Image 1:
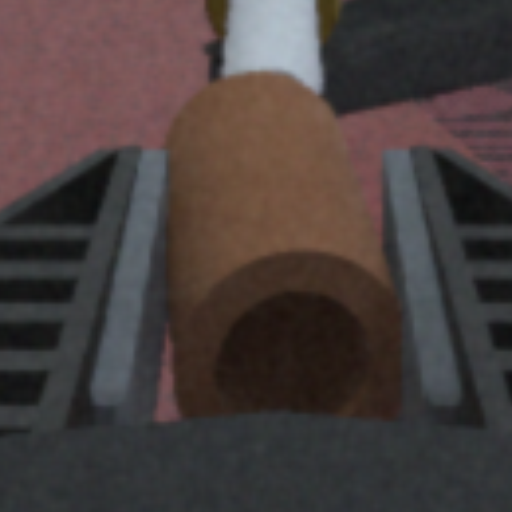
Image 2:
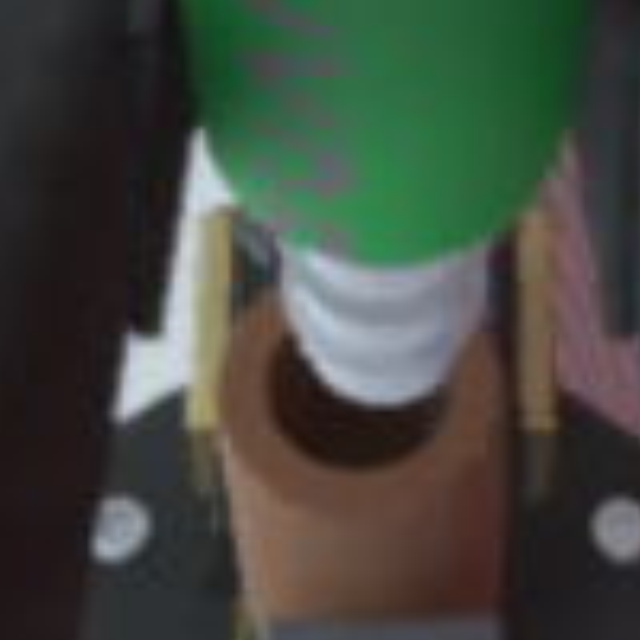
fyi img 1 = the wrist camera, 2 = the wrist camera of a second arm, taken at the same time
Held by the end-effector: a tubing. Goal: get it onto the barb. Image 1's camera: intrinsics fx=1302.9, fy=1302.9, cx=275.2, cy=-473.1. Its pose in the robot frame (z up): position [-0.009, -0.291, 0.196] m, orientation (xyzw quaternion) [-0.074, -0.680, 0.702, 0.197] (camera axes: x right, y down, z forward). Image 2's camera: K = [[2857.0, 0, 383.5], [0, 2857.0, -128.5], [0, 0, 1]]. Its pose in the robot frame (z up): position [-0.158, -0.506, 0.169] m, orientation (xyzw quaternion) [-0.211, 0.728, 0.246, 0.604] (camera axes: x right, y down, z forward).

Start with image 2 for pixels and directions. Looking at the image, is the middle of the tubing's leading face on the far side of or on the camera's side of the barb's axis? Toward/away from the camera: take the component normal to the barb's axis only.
Far side
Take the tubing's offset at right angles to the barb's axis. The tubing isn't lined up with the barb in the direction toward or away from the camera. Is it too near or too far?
Too far
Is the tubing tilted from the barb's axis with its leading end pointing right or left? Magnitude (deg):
Left, 1 degree
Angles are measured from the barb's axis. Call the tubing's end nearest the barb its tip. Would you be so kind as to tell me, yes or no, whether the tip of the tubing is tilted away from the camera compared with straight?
Yes
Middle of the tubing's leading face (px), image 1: [252, 160]
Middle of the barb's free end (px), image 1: [271, 108]
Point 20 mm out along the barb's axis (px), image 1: [271, 229]
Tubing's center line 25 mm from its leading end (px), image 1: [293, 365]
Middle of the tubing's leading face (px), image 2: [358, 384]
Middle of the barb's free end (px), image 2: [384, 329]
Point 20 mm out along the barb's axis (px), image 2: [384, 460]
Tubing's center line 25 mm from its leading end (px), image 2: [372, 574]
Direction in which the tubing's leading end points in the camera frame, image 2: [-0.03, -0.60, -0.80]
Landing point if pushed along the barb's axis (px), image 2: [356, 299]
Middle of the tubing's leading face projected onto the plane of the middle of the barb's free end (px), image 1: [255, 94]
